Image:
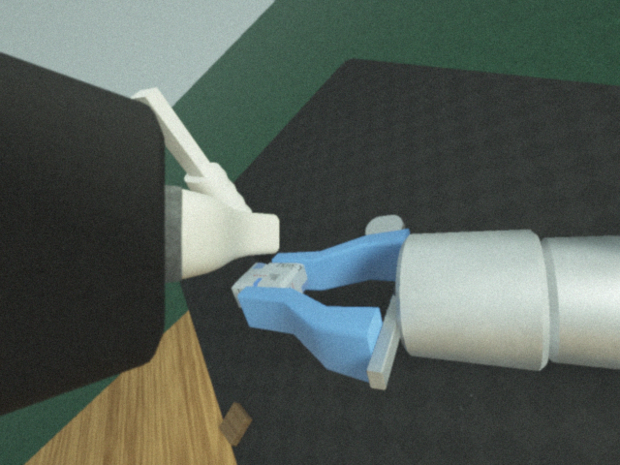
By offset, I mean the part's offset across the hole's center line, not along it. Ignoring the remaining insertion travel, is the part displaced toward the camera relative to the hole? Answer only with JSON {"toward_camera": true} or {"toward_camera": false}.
{"toward_camera": true}
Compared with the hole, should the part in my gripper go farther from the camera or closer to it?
It should go farther from the camera.
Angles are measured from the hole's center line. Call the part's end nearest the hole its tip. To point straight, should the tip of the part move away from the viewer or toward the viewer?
toward
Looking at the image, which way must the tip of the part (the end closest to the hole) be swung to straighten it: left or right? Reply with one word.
left
